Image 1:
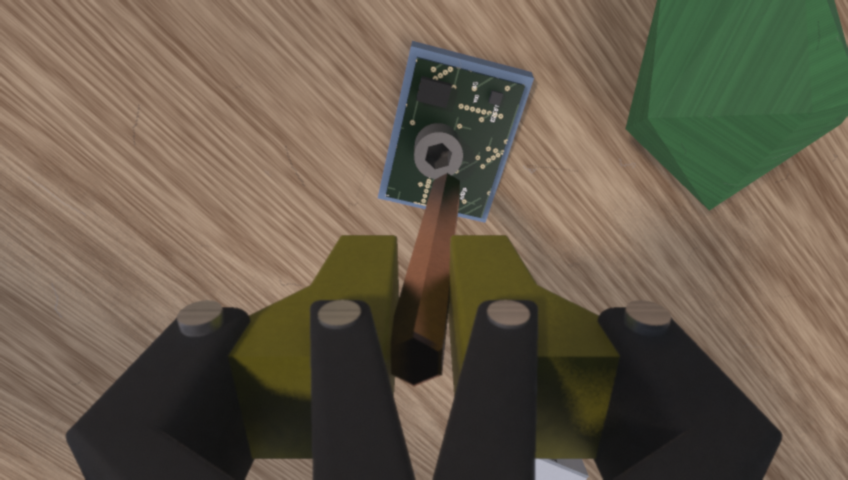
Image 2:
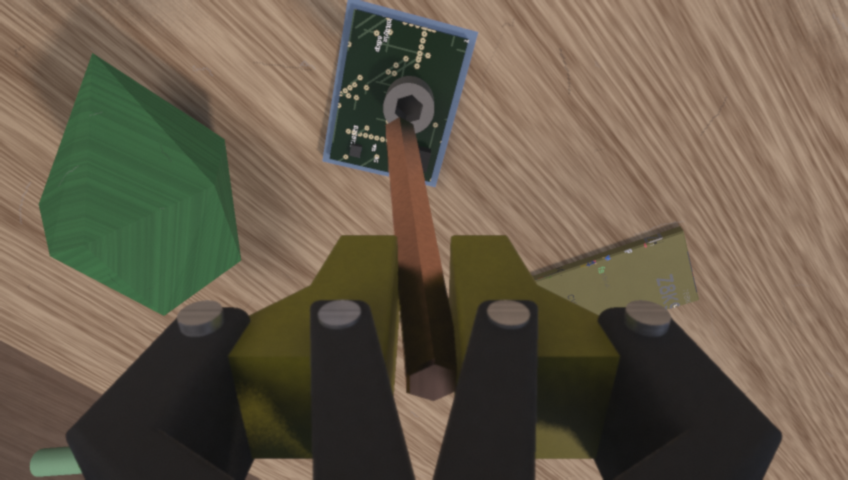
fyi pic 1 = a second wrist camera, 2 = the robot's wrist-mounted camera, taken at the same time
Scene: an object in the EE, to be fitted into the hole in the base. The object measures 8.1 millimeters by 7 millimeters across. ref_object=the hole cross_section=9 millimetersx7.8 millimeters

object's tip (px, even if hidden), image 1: x=447, y=187
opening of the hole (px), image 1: x=438, y=156
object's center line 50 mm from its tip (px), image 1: x=432, y=261
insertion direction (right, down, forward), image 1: [0.00, -0.46, 0.89]
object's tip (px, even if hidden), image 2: x=399, y=131
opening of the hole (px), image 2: x=408, y=109
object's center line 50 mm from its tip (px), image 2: x=415, y=244
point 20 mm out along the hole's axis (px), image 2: x=406, y=128
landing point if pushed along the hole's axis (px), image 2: x=403, y=107
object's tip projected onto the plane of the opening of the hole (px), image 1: x=443, y=157
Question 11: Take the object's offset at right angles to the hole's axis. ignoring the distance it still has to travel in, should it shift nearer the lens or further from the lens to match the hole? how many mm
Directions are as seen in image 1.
nearer the lens, 0.7 mm
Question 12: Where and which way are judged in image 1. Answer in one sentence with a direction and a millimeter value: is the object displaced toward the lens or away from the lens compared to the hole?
It is displaced 0.7 mm away from the lens.
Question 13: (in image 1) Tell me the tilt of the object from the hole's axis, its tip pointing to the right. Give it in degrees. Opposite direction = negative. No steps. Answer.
5
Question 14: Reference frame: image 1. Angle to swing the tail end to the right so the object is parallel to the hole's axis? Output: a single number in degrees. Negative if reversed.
5
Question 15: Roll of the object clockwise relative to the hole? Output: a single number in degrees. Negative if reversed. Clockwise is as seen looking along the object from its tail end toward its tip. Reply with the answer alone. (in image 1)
-14
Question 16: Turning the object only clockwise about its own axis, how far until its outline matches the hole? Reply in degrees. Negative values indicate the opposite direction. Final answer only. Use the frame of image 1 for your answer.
14
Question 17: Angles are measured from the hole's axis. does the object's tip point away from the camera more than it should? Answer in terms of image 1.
yes
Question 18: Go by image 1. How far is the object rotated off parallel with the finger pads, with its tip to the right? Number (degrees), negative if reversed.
5
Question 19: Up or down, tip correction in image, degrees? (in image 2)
Down 6°
